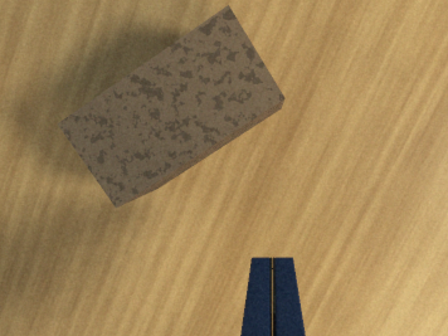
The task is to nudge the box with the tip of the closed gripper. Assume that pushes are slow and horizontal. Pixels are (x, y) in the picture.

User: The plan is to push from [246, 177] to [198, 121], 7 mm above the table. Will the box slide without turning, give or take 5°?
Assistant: Yes.
